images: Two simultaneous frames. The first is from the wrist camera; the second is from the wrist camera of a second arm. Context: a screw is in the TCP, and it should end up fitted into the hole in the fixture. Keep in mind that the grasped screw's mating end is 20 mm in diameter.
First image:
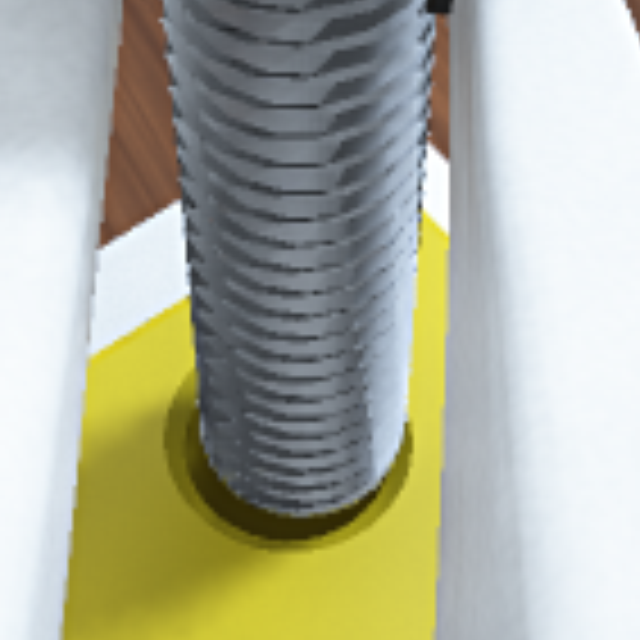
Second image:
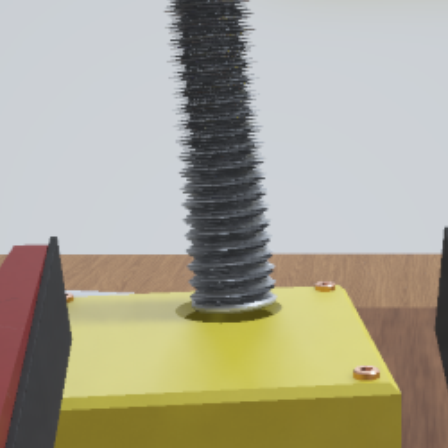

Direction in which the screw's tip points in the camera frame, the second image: [0.08, 0.98, 0.18]
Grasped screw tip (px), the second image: [234, 305]
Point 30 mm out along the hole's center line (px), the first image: [313, 283]
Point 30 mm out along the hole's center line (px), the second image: [223, 176]
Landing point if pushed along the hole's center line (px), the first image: [301, 434]
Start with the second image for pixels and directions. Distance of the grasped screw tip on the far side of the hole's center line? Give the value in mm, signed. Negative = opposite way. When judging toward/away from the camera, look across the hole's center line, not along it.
-0.3
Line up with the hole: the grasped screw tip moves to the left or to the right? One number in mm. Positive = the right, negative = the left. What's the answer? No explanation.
-1.3
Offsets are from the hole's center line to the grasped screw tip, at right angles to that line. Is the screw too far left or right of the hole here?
right
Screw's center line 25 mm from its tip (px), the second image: [224, 194]
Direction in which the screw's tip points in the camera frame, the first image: [0.09, 0.69, 0.72]
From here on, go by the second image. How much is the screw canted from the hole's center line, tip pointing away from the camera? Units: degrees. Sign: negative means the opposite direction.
-3.5
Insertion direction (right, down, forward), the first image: [0.02, 0.68, 0.74]
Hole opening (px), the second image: [228, 308]
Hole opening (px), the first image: [288, 438]
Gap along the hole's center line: 0.9 mm
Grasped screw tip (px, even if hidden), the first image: [301, 430]
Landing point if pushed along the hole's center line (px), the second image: [234, 308]
